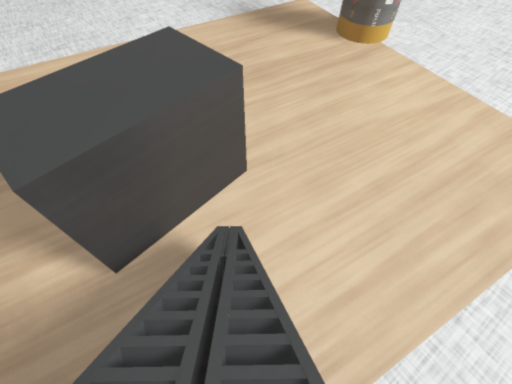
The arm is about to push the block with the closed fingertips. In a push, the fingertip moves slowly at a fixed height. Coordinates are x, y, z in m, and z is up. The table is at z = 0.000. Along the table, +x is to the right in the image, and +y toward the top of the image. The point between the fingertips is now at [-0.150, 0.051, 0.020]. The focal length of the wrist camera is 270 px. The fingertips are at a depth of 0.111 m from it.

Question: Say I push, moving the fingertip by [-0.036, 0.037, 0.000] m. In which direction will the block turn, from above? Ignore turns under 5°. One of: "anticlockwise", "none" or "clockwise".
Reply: none
